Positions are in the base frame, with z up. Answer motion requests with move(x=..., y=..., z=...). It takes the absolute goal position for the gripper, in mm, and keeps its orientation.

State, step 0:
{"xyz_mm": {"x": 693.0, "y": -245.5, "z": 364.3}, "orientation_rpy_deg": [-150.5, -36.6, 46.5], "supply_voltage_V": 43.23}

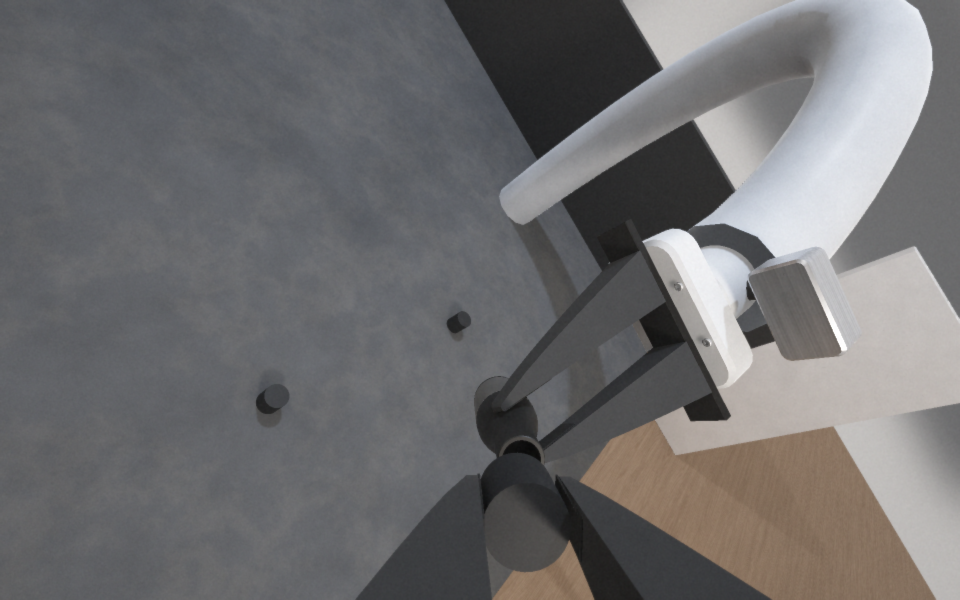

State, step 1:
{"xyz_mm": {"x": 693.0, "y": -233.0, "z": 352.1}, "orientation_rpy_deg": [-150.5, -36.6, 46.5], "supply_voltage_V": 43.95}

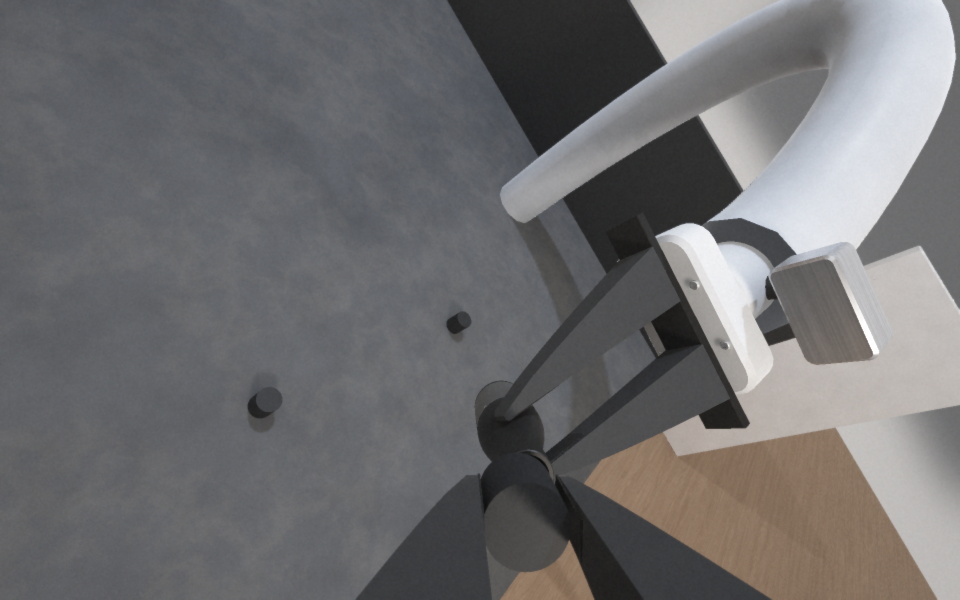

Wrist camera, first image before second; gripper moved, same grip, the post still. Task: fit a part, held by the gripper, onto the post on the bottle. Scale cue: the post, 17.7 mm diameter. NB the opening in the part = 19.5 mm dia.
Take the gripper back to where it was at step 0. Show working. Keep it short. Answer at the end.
Now at {"x": 693.0, "y": -233.0, "z": 352.1}
Move by {"x": 0.0, "y": -12.5, "z": 12.2}
x: 693.0 + 0.0 = 693.0
y: -233.0 - 12.5 = -245.5
z: 352.1 + 12.2 = 364.3
So: move(x=693.0, y=-245.5, z=364.3)
